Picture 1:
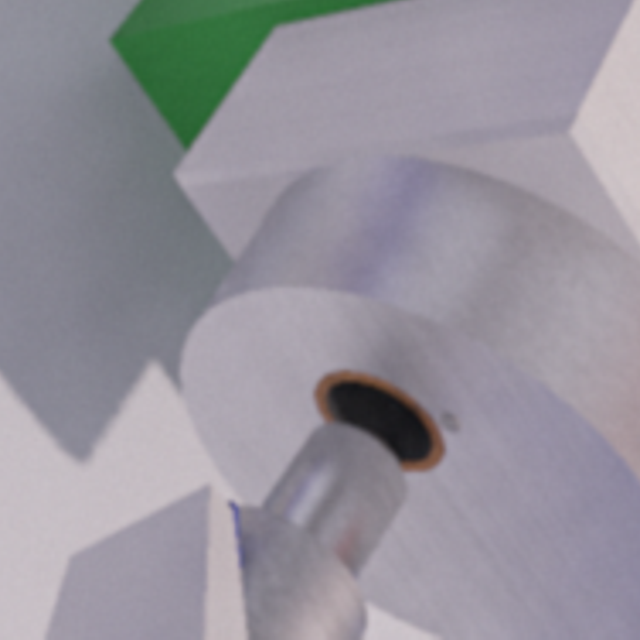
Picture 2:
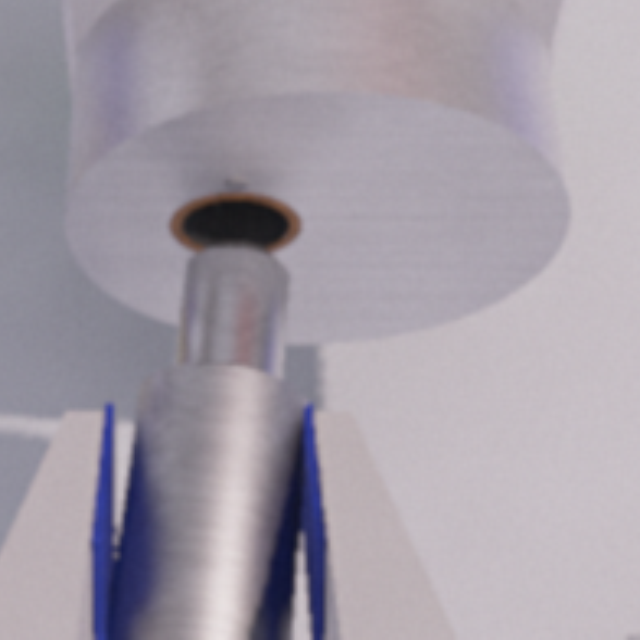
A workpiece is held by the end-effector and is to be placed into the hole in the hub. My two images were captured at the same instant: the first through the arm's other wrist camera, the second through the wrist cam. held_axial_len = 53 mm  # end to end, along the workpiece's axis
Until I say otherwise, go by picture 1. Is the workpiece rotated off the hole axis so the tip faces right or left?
Right
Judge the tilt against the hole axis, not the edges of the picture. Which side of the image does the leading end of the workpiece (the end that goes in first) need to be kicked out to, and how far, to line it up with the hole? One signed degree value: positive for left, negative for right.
5°
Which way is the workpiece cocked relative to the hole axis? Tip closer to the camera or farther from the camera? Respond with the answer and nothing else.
Farther
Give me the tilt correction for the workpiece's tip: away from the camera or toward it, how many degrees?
Toward the camera, 4°
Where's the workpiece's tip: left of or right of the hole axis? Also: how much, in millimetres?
0 mm
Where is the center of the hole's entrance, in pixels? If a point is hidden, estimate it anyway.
(378,421)
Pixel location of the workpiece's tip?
(364,455)
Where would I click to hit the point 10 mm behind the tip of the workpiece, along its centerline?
(308,541)
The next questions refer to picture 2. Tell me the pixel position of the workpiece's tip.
(239,259)
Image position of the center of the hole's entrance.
(235,226)
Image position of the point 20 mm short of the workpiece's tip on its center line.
(216,469)
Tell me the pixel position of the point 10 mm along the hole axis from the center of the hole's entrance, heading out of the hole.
(236,324)
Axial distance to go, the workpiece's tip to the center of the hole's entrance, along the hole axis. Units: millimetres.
3 mm
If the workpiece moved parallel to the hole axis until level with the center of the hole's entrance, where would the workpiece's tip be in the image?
(239,226)
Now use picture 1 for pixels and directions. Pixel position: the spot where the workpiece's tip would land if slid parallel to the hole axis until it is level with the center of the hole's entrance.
(380,424)
